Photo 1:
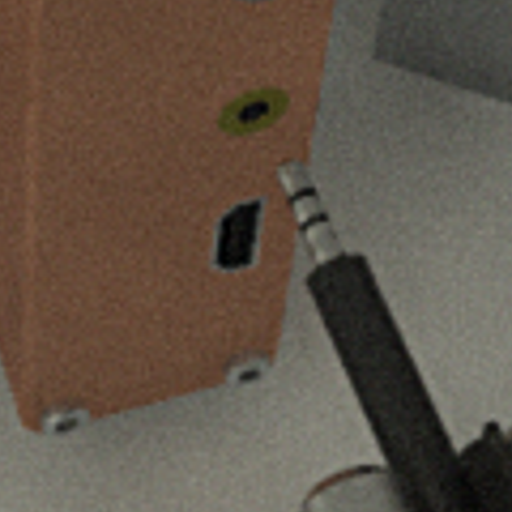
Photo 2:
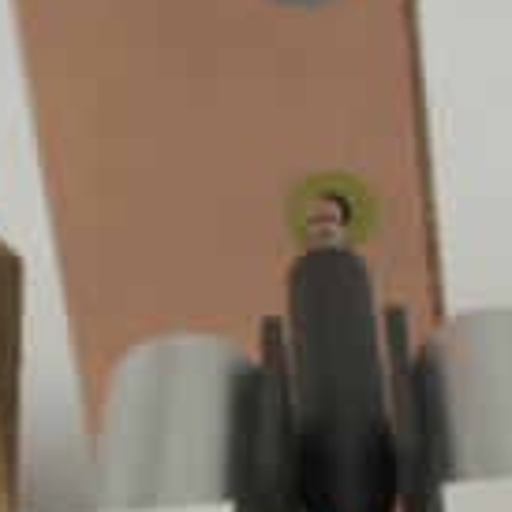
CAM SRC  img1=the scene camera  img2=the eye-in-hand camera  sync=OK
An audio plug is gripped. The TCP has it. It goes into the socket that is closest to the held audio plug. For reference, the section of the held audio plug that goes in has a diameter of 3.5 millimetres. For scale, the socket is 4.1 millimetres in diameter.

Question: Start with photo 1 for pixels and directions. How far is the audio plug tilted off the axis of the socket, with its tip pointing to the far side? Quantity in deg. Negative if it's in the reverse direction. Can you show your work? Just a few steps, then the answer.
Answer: If it were straight, the audio plug would be seen about 59° from end-on
It's seen about 65° from end-on
Its back end leans 65 - 59 = 6° to the far side, so its tip points to the near side
Answer: -6

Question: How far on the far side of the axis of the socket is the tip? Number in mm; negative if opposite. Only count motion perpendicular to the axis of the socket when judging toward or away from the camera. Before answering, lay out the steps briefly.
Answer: Photo 1: tip at (287, 165), socket at (253, 111)
Photo 2: tip at (321, 212), socket at (330, 212)
Let g be the gap along the axis, d the offset away from photo 1's camera, and s the offset to the right in photo 1
s ≈ 1.1 mm
In photo 1 it looks 7.1 mm out along the axis: 0.85 g + 0.53 d = 7.1
In photo 2 it looks -0.1 mm out along the axis: 0.36 g + 0.85 d - 0.39 s = -0.1
Solving: g = 11.0 mm, d = -4.3 mm
Answer: -4.3

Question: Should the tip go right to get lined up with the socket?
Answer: No
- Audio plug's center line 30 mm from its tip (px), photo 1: (394, 400)
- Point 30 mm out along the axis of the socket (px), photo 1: (347, 324)
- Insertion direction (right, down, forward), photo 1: [-0.31, -0.69, 0.66]
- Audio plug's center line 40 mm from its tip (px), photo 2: (345, 448)
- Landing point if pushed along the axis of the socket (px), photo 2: (322, 171)
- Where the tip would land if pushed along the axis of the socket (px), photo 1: (253, 89)
